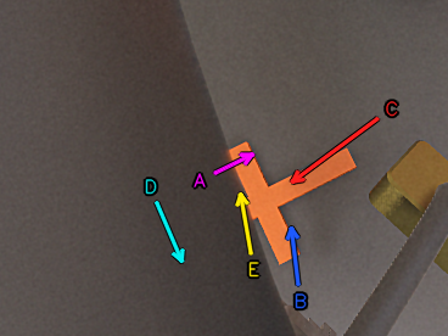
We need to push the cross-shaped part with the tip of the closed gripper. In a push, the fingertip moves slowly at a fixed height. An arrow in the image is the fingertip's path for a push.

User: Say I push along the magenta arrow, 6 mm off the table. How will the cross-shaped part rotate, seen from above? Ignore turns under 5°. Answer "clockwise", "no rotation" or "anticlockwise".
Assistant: clockwise
